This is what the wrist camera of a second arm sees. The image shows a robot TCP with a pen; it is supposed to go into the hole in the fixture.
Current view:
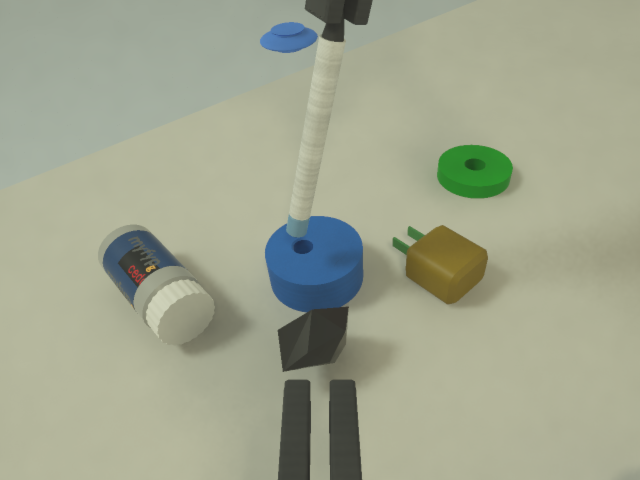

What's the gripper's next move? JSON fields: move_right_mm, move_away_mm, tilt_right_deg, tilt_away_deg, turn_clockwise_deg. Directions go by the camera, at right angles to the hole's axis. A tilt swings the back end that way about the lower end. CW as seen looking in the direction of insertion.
{"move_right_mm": 2.5, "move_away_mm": 13.0, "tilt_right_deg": -15, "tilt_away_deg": -4, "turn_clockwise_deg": 0}
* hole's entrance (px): (303, 245)
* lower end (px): (296, 232)
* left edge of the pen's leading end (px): (287, 231)
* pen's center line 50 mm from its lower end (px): (313, 140)
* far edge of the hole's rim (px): (302, 238)
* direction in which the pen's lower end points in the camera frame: [-0.18, 0.78, 0.61]
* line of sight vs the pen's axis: 53.1°
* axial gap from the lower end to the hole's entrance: 22.0 mm
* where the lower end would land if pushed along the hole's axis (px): (300, 263)
